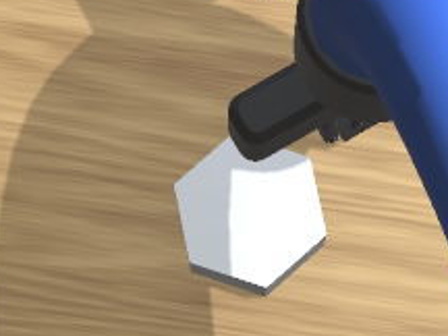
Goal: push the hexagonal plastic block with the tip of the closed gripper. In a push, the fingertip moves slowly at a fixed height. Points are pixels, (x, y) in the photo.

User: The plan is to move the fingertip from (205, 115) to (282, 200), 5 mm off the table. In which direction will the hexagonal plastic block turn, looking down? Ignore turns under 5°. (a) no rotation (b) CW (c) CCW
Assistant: b
